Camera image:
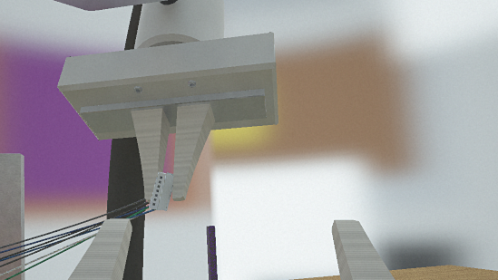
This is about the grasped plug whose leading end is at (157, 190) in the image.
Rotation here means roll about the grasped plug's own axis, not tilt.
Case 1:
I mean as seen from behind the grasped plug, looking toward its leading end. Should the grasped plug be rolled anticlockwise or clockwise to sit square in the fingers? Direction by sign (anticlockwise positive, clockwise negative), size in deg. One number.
-19
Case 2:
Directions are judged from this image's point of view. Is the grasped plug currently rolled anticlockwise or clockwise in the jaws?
clockwise
